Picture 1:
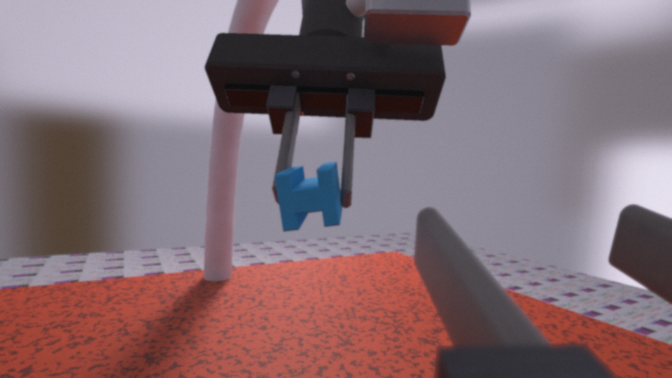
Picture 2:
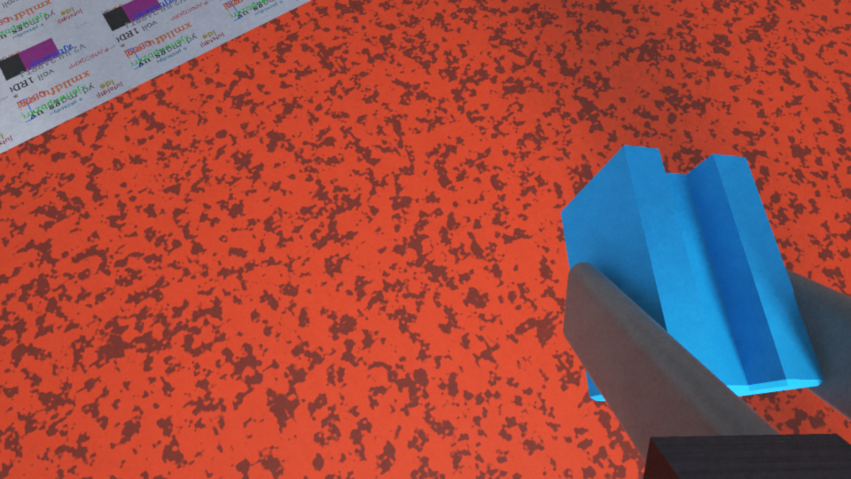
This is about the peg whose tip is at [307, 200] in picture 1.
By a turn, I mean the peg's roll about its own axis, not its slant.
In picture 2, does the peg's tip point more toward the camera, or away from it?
Away
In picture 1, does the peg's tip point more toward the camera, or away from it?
Toward
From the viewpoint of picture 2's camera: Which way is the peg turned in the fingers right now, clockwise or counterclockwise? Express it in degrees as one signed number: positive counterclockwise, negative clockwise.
-10
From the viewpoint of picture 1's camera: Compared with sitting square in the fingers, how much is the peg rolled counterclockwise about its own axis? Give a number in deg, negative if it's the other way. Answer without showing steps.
10
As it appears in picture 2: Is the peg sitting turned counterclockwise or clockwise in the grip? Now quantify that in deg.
10 degrees clockwise
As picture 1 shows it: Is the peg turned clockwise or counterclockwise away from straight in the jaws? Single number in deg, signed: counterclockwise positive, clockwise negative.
10
